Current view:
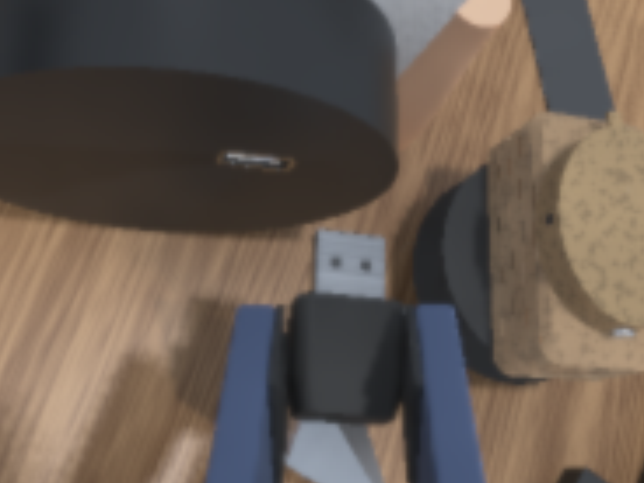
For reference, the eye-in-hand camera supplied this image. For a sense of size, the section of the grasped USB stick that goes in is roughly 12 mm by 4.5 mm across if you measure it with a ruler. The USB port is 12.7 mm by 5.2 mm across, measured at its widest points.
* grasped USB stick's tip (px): (348, 236)
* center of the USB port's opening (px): (255, 161)
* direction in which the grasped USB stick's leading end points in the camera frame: [0.03, -0.93, 0.36]
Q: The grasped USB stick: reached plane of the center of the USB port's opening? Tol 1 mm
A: no
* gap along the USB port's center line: 18 mm
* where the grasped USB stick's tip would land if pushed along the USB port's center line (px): (348, 137)
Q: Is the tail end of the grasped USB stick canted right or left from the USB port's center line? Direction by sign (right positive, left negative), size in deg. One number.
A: -1.8
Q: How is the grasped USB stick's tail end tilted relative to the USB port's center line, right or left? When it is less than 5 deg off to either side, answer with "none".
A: none
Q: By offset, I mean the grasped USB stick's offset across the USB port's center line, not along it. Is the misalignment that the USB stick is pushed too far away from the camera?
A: No
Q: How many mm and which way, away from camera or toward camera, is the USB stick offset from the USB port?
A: 13 mm toward the camera.
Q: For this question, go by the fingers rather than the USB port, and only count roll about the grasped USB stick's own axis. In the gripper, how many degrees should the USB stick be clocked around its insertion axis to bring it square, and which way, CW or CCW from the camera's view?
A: 15.2° CCW
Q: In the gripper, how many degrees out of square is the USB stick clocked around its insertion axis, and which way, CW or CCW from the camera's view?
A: 15.2° CW
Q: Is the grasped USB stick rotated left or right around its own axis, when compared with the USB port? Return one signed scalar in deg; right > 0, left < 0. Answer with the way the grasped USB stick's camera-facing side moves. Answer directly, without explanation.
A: -3.6
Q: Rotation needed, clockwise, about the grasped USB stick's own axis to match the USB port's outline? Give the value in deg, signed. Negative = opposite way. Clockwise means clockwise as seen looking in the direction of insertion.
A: +3.6
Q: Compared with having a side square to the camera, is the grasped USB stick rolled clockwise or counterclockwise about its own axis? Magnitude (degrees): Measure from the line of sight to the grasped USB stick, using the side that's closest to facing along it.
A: clockwise, 14.8 deg
